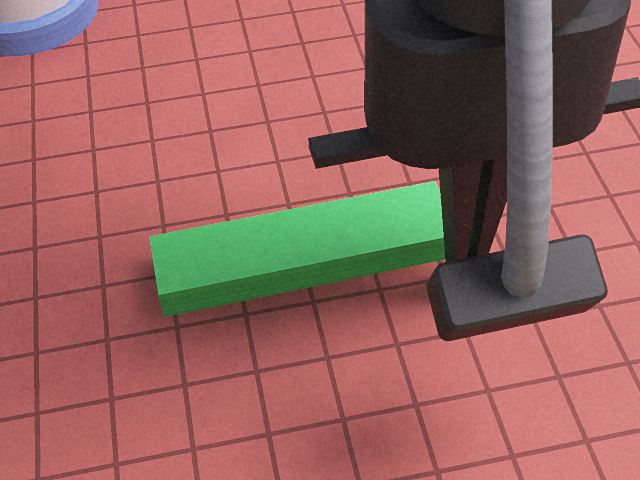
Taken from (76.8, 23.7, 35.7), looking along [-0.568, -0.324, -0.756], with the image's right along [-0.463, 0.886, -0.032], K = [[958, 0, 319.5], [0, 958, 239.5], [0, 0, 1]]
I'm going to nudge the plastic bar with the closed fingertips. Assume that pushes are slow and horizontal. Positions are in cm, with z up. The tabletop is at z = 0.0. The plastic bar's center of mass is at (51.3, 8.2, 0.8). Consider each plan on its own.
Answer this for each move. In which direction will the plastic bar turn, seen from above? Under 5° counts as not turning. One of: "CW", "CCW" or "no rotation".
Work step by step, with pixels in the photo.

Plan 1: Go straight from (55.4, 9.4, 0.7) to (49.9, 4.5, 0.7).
Center of mass: (303, 246)
Path: (283, 320) to (252, 205)
Looking along the push, its line passes 1.9 cm left of the center of mass.
Pushing on the left turns it clockwise.
Answer: CW

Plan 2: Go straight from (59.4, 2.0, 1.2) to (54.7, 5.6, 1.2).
Center of mass: (303, 246)
Path: (96, 317) to (219, 272)
The line of the push goes through the center of mass.
That leaves almost no lever to turn it.
Answer: no rotation

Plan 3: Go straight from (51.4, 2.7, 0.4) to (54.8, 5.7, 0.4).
Center of mass: (303, 246)
Path: (206, 215) to (221, 285)
Looking along the push, its line passes 4.2 cm right of the center of mass.
Pushing on the right turns it counterclockwise.
Answer: CCW

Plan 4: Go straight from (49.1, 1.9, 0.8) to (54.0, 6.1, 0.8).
Center of mass: (303, 246)
Path: (215, 176) to (236, 271)
Looking along the push, its line passes 3.4 cm right of the center of mass.
Pushing on the right turns it counterclockwise.
Answer: CCW

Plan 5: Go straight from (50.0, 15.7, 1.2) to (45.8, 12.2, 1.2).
Center of mass: (303, 246)
Path: (461, 275) to (426, 192)
Looking along the push, its line passes 6.6 cm right of the center of mass.
Pushing on the right turns it counterclockwise.
Answer: CCW

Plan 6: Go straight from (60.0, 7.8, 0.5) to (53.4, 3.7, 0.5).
Center of mass: (303, 246)
Path: (199, 386) to (200, 249)
Looking along the push, its line passes 5.0 cm left of the center of mass.
Pushing on the left turns it clockwise.
Answer: CW
